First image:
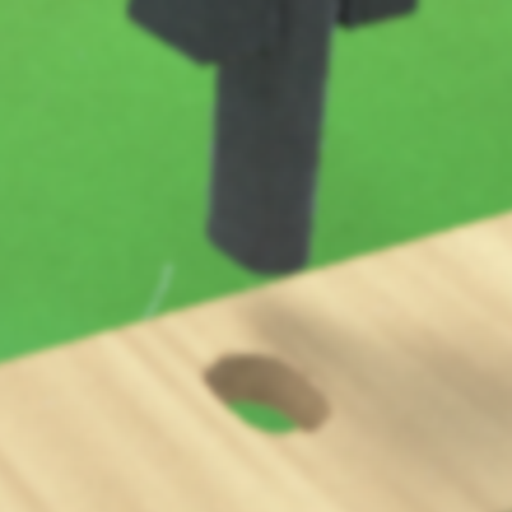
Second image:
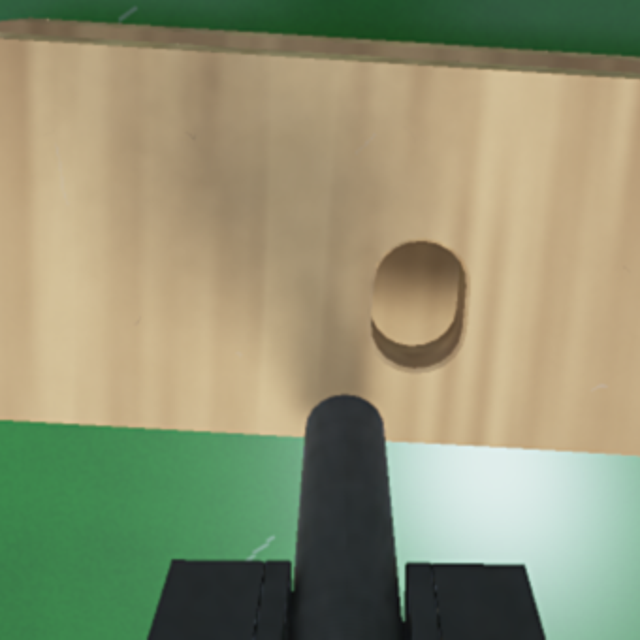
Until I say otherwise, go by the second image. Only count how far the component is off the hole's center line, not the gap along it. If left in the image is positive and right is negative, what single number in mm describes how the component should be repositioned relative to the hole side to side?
-8.7 mm
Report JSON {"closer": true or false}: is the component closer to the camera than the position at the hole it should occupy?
{"closer": false}
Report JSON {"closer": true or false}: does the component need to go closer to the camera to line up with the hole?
{"closer": true}
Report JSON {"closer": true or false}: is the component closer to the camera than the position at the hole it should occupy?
{"closer": false}
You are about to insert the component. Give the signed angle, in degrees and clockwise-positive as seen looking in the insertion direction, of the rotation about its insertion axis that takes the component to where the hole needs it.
+3°
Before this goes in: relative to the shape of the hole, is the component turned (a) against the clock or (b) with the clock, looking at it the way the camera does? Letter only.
a
